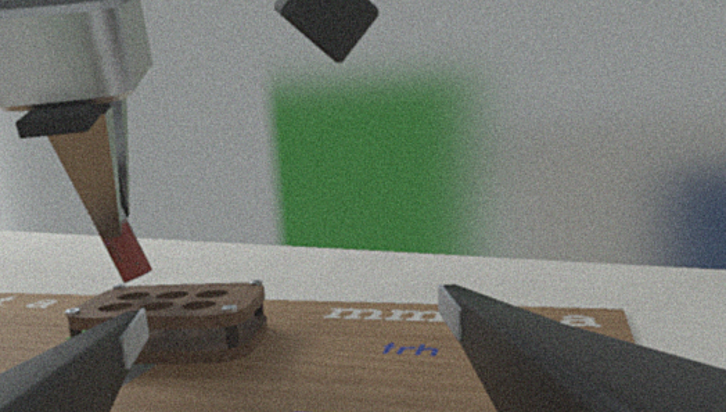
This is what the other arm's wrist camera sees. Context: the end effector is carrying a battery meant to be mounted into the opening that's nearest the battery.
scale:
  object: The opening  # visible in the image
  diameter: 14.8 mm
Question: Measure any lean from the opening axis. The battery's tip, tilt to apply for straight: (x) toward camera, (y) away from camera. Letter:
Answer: y
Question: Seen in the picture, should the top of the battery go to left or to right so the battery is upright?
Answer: right
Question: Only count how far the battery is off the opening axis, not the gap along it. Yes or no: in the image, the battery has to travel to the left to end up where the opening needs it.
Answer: Yes
